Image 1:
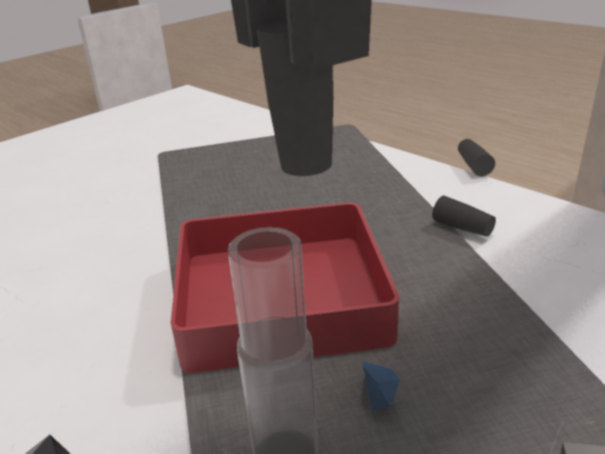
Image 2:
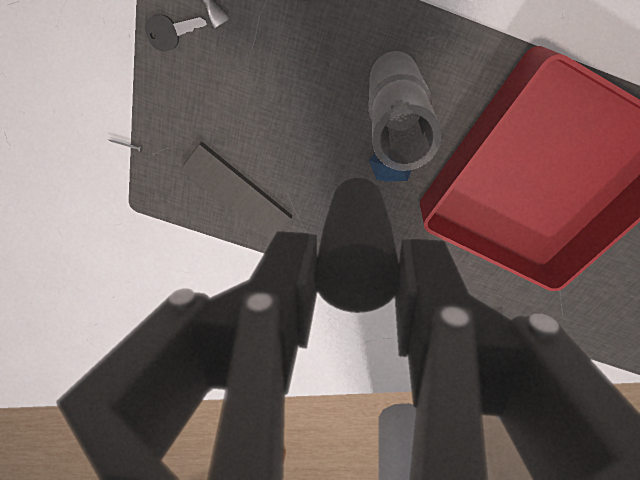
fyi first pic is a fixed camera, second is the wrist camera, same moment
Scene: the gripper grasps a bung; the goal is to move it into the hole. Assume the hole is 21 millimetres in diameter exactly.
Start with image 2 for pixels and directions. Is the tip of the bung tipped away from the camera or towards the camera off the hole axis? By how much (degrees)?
1 degree away
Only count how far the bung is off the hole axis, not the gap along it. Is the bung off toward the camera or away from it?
away
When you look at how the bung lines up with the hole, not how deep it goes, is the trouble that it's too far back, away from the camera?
Yes
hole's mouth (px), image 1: (264, 246)
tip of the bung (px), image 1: (306, 165)
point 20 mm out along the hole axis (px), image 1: (259, 199)
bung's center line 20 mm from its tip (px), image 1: (301, 105)
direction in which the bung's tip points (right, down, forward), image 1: [0.08, 0.86, 0.50]
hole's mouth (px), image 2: (406, 139)
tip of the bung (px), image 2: (357, 200)
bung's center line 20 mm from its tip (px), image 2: (357, 230)
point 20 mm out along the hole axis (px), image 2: (410, 158)
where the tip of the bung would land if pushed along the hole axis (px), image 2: (360, 159)
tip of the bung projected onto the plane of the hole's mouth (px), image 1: (311, 259)
